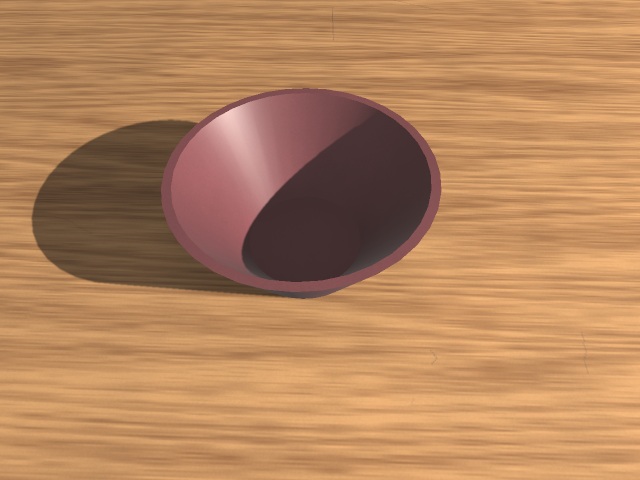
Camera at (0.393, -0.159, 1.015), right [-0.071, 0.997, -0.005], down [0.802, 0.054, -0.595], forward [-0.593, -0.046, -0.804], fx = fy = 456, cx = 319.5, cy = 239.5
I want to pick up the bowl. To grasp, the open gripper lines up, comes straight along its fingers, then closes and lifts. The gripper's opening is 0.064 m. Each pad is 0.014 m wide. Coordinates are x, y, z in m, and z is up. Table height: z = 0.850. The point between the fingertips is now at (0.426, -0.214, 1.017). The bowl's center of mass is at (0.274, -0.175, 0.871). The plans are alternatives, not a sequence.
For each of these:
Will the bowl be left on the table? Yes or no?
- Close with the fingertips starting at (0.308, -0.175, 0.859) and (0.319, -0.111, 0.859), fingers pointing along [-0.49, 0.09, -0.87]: Yes
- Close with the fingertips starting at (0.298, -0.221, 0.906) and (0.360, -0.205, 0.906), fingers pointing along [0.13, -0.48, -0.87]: Yes
